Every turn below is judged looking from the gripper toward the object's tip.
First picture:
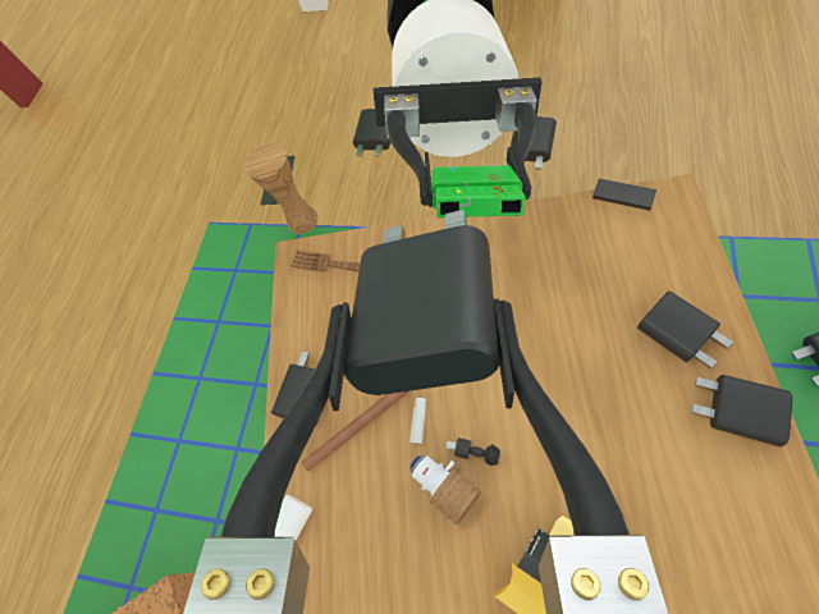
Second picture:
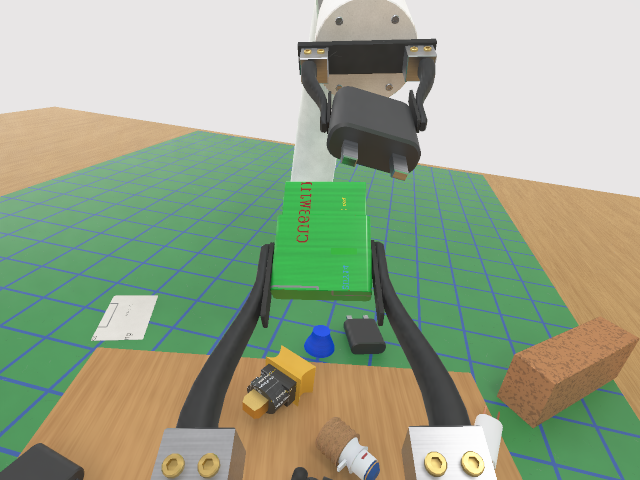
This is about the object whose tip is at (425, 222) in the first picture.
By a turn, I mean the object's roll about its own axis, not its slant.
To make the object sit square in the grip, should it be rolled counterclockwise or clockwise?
clockwise
